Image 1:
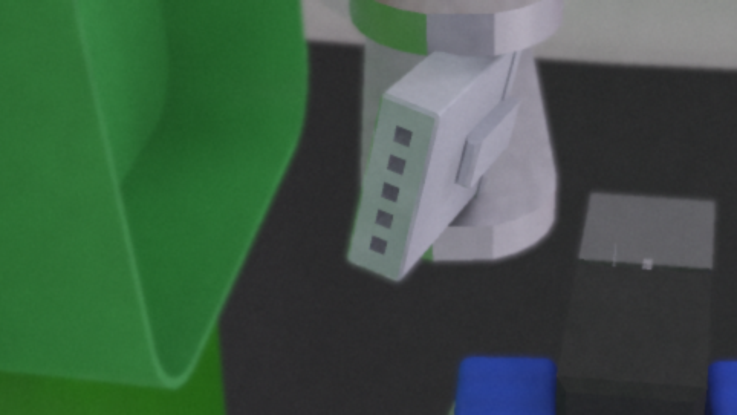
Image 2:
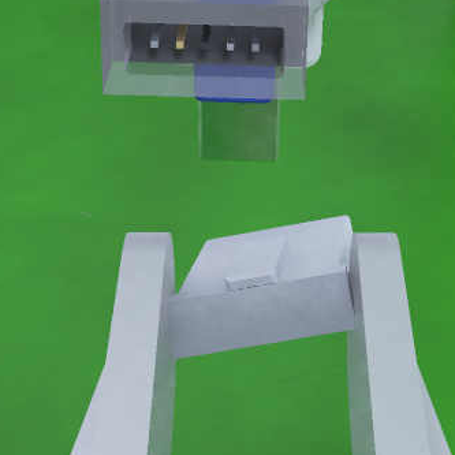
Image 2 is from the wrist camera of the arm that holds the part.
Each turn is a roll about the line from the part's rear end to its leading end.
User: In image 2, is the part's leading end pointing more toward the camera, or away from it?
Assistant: Away
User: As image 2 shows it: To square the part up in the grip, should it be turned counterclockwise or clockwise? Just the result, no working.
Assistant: Clockwise
